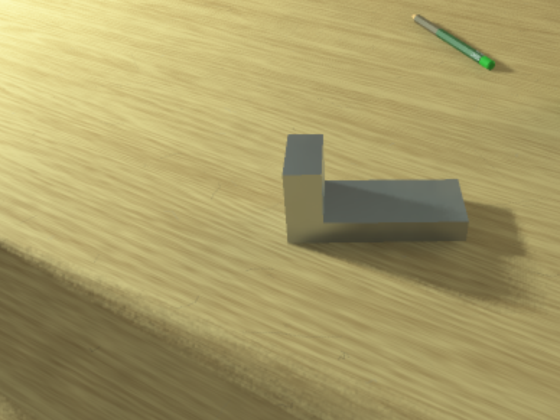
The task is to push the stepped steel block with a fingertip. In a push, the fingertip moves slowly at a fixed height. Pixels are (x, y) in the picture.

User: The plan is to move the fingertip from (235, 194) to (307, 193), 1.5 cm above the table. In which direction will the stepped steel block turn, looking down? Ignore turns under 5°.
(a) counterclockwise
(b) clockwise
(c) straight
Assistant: c
